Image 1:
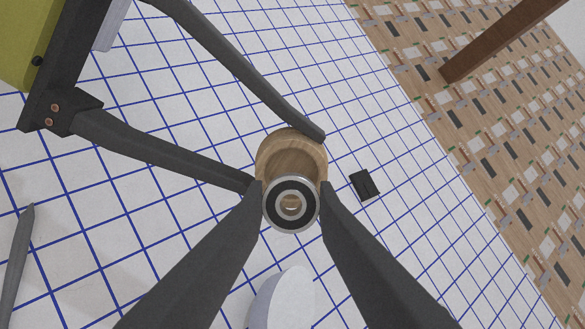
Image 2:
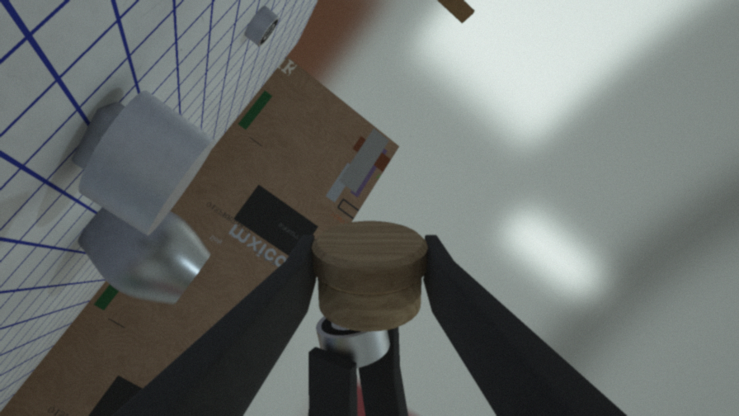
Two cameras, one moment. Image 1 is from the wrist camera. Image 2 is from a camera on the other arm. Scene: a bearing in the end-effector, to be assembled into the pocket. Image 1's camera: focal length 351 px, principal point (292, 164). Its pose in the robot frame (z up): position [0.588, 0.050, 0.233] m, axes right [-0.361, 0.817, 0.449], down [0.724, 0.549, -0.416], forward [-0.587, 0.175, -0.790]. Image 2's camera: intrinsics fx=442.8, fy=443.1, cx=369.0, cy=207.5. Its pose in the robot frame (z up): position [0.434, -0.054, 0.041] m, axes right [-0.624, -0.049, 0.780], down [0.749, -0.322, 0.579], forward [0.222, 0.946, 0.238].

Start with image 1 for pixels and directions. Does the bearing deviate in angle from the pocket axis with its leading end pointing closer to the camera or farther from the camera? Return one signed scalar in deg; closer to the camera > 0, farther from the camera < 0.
-11.9
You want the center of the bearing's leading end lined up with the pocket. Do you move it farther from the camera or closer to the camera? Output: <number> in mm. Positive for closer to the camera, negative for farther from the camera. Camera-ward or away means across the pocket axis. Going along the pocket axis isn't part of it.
+8.4
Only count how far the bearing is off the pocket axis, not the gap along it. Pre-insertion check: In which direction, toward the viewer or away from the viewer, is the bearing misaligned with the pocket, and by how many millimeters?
Away from the viewer, 8.4 mm
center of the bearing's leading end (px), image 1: (291, 199)
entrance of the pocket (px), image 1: (291, 175)
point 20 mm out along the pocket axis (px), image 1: (291, 190)
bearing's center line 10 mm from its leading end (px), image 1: (290, 204)
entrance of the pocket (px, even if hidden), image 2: (369, 302)
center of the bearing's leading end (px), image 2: (350, 320)
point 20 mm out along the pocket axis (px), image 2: (369, 350)
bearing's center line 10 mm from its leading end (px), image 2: (355, 344)
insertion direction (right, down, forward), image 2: [0.00, -0.95, -0.32]
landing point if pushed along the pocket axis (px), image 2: (349, 296)
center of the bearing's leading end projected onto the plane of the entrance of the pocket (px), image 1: (291, 191)
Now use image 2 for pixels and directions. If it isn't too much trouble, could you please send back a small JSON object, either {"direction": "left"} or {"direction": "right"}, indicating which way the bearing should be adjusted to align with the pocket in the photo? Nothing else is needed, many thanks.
{"direction": "right"}
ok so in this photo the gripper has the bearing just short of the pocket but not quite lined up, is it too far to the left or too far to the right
too far to the left
